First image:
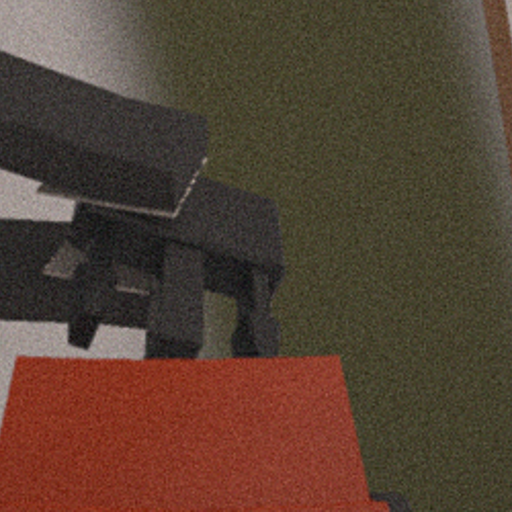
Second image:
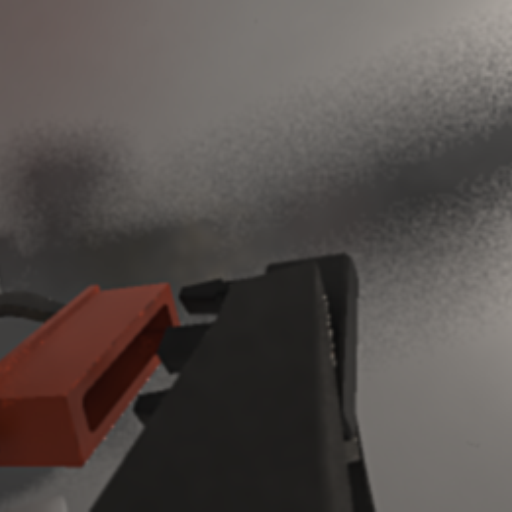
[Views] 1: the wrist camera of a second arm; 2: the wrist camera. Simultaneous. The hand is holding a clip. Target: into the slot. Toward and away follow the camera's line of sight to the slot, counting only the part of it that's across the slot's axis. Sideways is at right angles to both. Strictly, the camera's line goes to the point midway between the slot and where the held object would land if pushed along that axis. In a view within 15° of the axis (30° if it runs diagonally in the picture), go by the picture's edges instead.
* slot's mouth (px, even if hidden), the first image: [177, 398]
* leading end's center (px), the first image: [172, 357]
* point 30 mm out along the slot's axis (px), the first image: [177, 274]
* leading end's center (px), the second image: [166, 350]
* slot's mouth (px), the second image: [134, 359]
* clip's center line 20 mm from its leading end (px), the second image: [236, 343]
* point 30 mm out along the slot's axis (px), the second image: [234, 352]
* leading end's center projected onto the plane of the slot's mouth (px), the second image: [130, 353]
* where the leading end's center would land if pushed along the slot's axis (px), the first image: [172, 408]
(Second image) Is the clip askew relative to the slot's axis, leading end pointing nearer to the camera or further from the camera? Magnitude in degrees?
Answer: 1.3° nearer
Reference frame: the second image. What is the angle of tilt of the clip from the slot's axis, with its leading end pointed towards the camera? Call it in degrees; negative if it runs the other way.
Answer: 1.3
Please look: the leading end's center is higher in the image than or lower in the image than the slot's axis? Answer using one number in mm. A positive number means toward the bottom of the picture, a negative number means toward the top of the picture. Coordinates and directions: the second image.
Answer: -1.4
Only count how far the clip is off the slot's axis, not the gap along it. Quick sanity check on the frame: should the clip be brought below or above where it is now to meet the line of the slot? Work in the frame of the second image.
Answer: Below
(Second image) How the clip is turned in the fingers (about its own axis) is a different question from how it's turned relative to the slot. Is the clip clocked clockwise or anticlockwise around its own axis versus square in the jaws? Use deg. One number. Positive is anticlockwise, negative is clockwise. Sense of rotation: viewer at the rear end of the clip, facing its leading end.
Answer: 20.5
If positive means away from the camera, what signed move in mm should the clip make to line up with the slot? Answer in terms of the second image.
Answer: +1.8 mm
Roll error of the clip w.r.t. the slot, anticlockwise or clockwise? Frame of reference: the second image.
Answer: anticlockwise
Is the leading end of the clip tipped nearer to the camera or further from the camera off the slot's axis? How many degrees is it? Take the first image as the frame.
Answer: 0.0°
